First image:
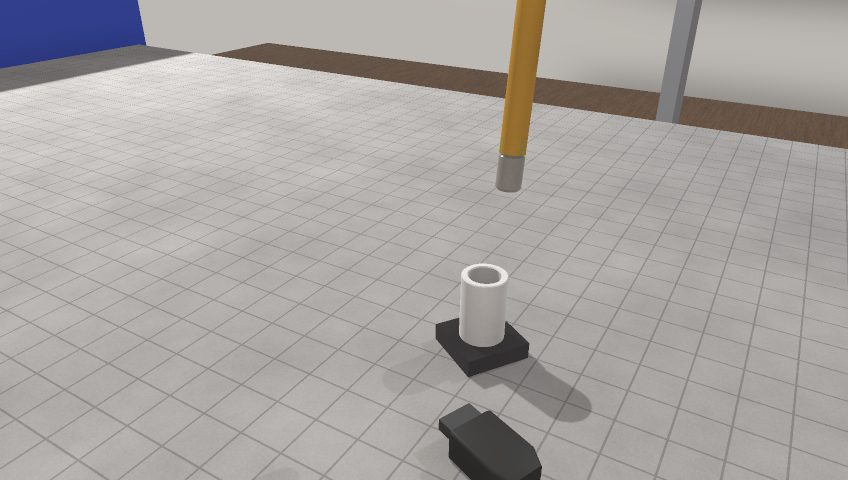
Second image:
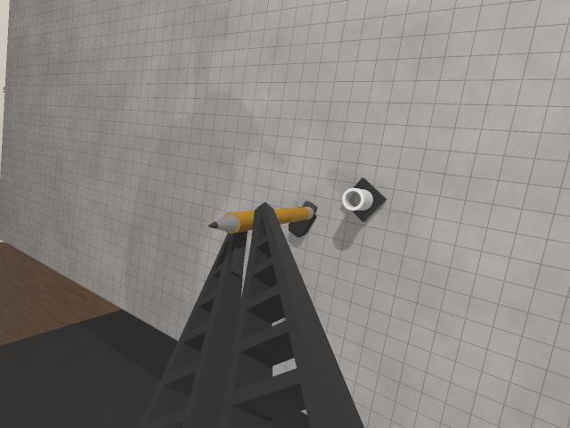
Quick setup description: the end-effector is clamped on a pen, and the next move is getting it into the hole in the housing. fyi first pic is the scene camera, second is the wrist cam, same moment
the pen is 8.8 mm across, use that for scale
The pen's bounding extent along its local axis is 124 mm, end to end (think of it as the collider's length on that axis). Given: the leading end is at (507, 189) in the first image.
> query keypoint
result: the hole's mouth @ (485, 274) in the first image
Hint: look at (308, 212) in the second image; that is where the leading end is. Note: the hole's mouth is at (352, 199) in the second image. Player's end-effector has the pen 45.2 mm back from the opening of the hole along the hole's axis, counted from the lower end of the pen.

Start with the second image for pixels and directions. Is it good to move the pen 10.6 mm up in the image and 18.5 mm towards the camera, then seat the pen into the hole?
No. Swing the pen's rear end 9° away from the camera, pivoting on its leading end. Then make that move, and push it straight in.
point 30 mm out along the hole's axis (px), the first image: (489, 205)
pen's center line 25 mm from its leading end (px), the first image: (517, 114)
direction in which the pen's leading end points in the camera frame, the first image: [-0.08, 0.94, 0.33]
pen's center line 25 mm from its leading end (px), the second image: (297, 214)
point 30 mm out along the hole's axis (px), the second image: (339, 198)
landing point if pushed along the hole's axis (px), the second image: (331, 211)
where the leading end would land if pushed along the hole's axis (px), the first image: (499, 303)
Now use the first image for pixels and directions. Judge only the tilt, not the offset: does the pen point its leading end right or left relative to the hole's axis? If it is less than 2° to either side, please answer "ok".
left
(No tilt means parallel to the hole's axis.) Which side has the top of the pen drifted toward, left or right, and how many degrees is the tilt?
Right, 3°
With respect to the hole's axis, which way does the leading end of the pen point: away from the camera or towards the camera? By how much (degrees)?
towards, 9°
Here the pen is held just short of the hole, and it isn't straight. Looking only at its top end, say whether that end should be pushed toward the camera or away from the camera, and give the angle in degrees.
Toward the camera, 9°
